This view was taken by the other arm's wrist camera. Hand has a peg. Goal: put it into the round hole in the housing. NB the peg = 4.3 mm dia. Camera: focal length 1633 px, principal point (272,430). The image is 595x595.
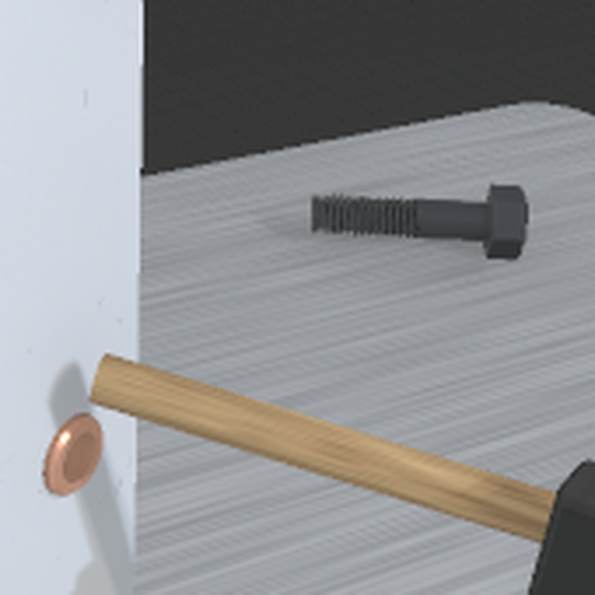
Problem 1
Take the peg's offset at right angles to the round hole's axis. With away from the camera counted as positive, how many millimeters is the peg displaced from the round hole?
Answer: -6 mm
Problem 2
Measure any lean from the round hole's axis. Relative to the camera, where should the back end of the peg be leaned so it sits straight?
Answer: Toward the camera
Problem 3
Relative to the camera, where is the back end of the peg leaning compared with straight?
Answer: Away from the camera
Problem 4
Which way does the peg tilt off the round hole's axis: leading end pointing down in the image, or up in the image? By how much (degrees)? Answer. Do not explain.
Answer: down, 6°
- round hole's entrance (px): (79,457)
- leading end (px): (98,378)
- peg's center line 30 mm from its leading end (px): (451,487)
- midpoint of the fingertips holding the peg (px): (590,496)
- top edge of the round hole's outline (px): (90,433)
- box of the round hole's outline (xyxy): [62, 432, 96, 482]
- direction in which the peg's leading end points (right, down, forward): [-0.95, -0.30, 0.06]
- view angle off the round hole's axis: 60°
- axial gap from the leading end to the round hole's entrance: 2 mm
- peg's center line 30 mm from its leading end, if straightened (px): (420,515)
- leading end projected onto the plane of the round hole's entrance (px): (77,369)
